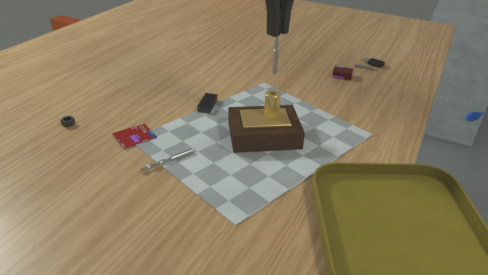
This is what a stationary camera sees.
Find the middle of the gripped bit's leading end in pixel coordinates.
(274, 73)

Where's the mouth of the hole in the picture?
(273, 93)

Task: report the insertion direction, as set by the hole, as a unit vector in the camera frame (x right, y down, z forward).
[-0.02, 0.83, 0.56]

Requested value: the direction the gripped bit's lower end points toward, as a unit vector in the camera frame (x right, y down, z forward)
[-0.03, 0.83, 0.55]

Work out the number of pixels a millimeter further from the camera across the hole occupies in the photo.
0.4

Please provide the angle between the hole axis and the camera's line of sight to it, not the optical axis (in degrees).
62.3 degrees

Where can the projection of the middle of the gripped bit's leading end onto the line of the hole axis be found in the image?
(274, 73)

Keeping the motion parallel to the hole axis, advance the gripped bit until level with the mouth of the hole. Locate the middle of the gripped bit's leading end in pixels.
(273, 93)

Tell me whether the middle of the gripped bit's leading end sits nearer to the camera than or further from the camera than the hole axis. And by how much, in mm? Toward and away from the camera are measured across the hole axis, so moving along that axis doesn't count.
Hard to tell from this view: somewhere between 8.0 mm nearer and 5.0 mm further. A closer look or another angle would help.
